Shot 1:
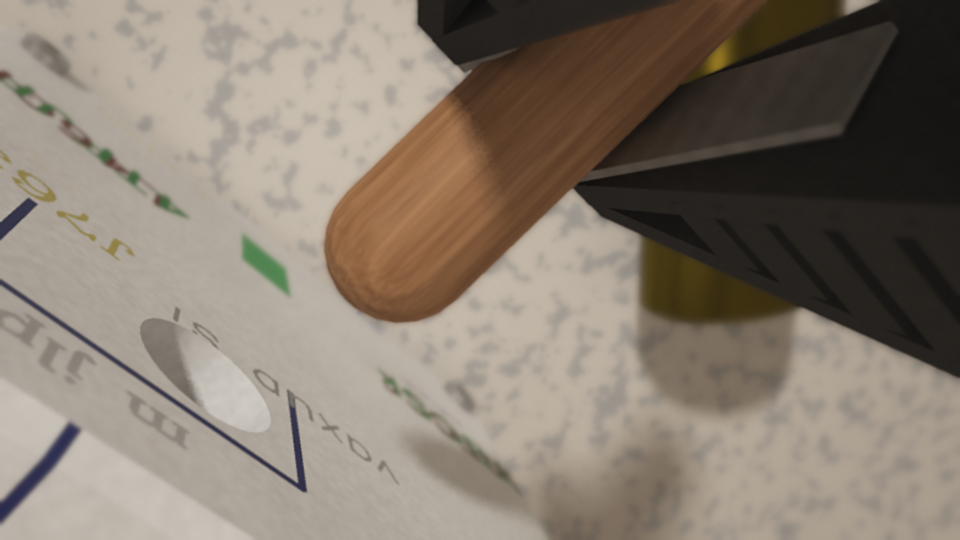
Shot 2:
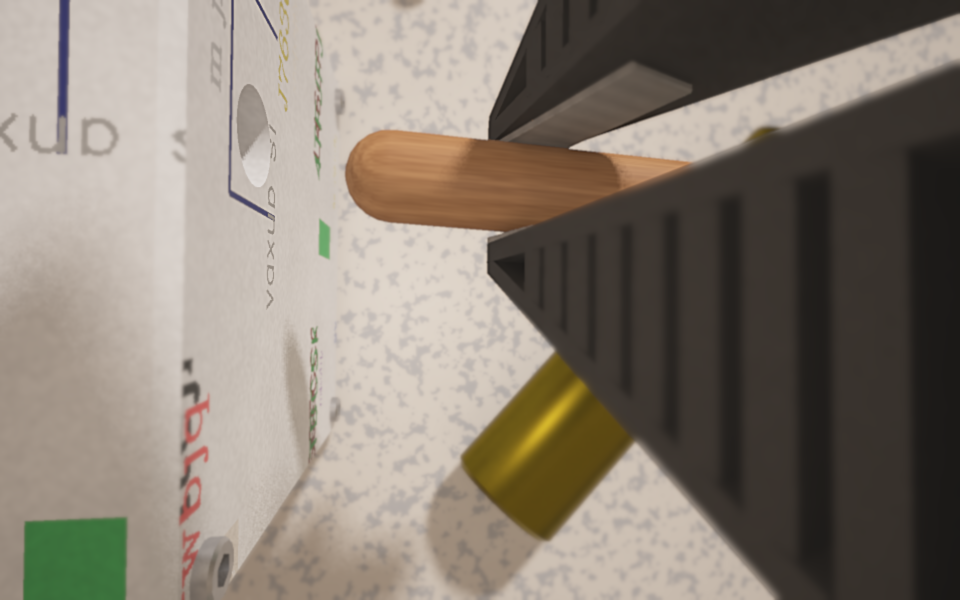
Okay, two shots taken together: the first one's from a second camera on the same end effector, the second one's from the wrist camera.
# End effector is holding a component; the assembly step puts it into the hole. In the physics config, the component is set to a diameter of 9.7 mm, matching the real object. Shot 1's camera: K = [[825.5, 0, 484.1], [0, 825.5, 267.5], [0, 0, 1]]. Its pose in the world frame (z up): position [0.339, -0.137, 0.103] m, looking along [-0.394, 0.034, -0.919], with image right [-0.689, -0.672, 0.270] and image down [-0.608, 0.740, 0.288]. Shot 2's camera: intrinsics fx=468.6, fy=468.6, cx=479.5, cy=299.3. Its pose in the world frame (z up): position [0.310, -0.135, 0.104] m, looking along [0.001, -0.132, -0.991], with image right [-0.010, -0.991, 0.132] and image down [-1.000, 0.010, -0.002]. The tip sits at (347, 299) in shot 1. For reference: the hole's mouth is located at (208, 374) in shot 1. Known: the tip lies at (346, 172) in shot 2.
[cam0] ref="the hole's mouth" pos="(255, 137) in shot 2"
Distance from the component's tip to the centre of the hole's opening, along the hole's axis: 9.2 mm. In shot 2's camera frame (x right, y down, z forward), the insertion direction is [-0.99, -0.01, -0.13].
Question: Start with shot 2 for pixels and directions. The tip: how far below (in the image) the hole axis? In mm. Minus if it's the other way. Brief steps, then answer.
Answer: Tip at (346, 172), hole at (255, 137)
Gap along the axis ≈ 9.2 mm
Pushed straight in, it lands at (254, 168)
Its miss has a component of 31.4 px toward the bottom of the picture
Scale that way ≈ 10.16 px/mm
Offset = 31.4 / 10.16 = 3.1 mm
Final answer: 3.1

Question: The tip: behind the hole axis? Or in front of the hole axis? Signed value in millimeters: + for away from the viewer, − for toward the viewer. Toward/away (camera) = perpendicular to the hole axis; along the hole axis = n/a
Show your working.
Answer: Shot 2: tip at (346, 172), hole at (255, 137)
Shot 1: tip at (347, 299), hole at (208, 374)
Let g be the gap along the axis, d the offset away from shot 2's camera, and s the offset downward in shot 2
s ≈ 3.1 mm
In shot 2 it looks 8.4 mm out along the axis: 0.95 g + 0.3 d - 0.01 s = 8.4
In shot 1 it looks 3.1 mm across the axis (right is positive): -0.51 d + 0.86 s = 3.1
Solving: g = 9.1 mm, d = -0.9 mm
Final answer: -0.9
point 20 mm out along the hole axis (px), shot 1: (429, 140)
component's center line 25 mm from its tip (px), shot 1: (631, 25)
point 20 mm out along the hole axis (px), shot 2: (448, 148)
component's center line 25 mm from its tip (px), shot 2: (573, 194)
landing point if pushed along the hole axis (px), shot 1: (248, 403)

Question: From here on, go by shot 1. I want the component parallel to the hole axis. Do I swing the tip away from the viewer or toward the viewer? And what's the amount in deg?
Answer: away, 1°

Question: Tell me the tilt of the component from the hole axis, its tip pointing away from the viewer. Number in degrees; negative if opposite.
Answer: -1
